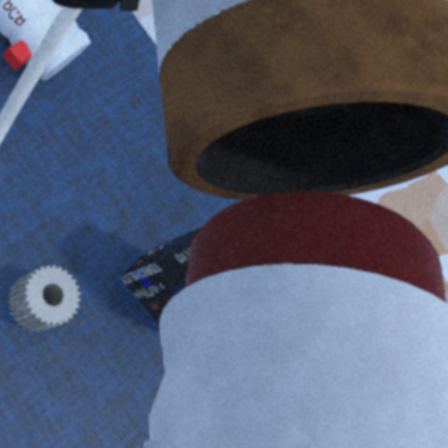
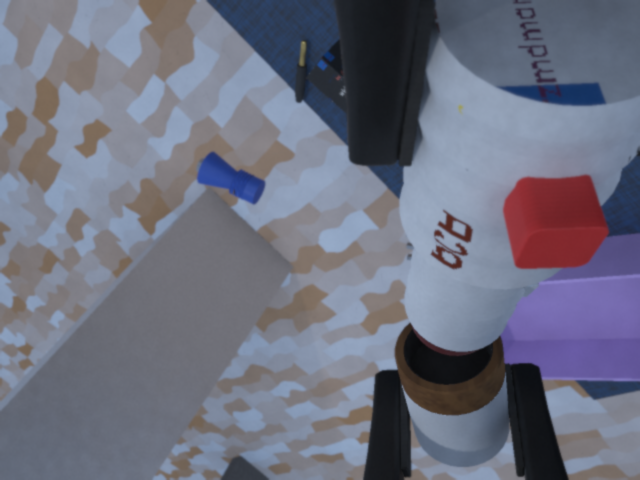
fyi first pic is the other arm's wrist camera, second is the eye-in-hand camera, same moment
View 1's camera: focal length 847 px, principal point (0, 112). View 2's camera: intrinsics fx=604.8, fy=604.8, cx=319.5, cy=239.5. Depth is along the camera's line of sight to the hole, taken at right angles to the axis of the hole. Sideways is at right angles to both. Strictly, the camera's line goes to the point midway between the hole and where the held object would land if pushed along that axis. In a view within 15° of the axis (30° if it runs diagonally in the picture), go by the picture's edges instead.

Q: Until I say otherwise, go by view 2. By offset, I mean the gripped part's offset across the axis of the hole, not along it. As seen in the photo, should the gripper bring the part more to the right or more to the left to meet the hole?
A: It should bring it more to the left.
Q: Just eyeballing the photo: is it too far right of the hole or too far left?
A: It's too far right.
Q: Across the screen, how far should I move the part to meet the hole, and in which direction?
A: 1.8 mm to the left
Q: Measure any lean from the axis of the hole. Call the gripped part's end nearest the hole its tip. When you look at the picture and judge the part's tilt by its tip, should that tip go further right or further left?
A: The tip should go further right.
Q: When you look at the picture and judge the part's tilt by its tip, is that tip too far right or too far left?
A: The tip is too far left.
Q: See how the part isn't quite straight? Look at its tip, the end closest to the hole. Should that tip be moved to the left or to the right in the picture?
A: Right
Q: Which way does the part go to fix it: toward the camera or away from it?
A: Toward the camera, 1.6 mm.
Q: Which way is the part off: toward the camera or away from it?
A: Away from the camera, 1.6 mm.
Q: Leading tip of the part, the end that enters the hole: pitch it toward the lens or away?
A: Toward the lens
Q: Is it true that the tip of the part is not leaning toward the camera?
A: Yes
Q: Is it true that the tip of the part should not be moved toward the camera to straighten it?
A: No
